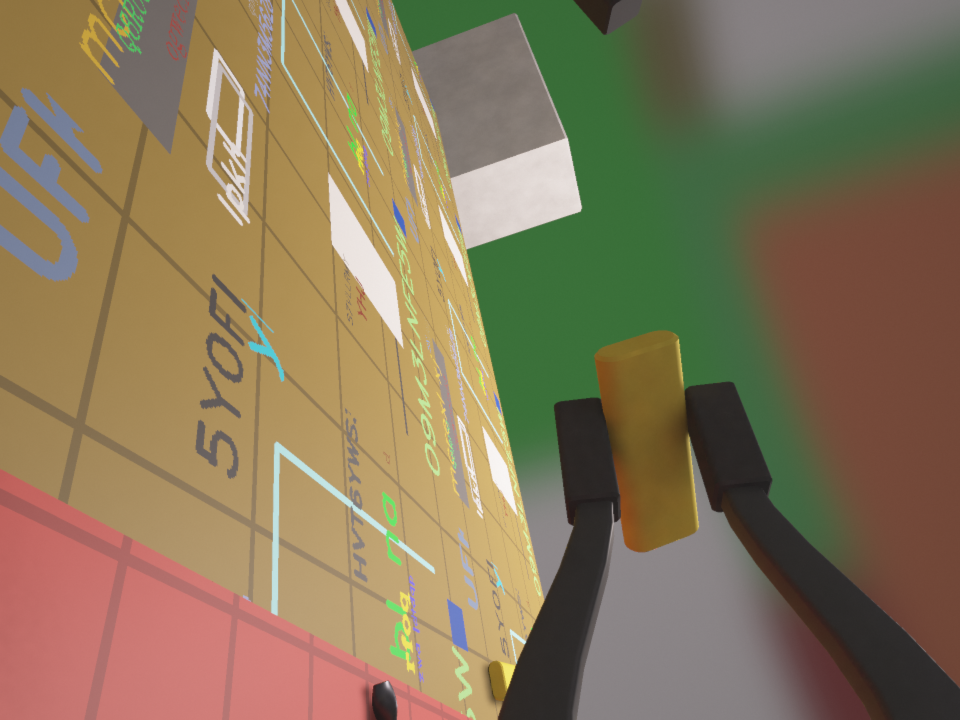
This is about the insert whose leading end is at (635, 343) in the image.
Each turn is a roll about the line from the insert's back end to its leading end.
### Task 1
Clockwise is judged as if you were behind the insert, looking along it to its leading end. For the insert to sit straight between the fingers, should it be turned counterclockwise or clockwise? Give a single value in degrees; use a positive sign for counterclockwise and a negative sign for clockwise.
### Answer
19
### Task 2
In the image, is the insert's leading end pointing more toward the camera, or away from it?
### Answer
Toward
